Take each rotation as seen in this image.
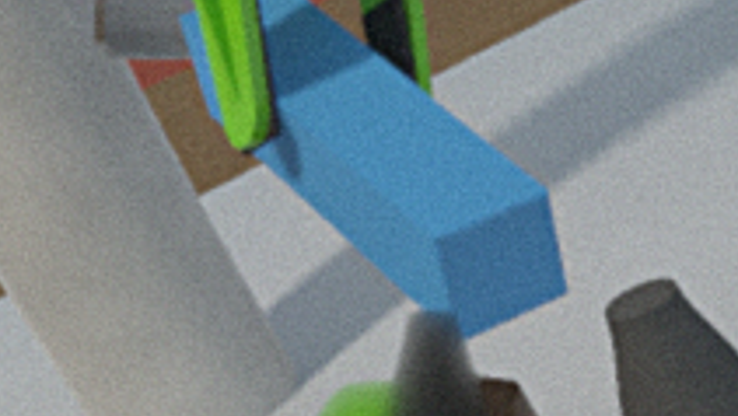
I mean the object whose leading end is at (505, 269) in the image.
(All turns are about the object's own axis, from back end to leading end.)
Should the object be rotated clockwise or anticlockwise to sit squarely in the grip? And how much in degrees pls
Clockwise, 22°
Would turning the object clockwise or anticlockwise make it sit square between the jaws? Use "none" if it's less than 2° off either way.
Clockwise
